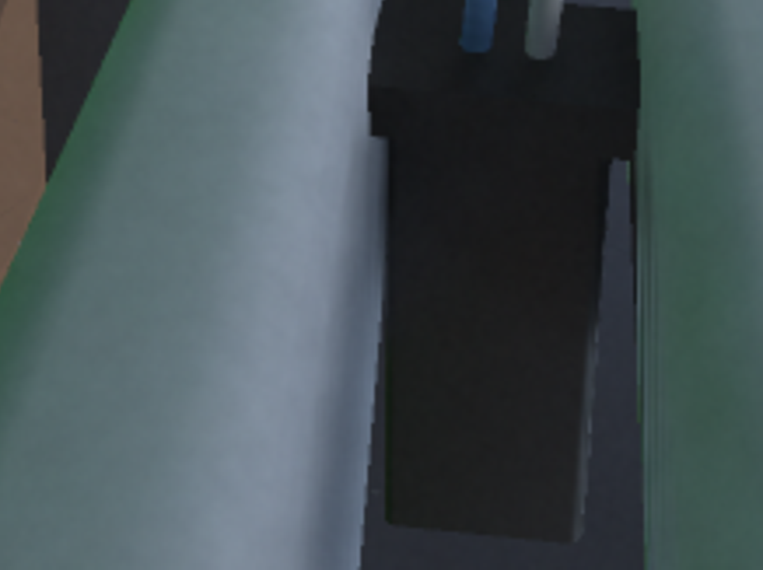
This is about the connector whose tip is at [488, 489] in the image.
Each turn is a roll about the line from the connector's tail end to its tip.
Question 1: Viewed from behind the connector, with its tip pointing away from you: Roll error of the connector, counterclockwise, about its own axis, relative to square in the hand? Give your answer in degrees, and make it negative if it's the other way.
-5
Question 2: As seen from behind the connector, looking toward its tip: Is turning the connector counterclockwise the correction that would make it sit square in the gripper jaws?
yes
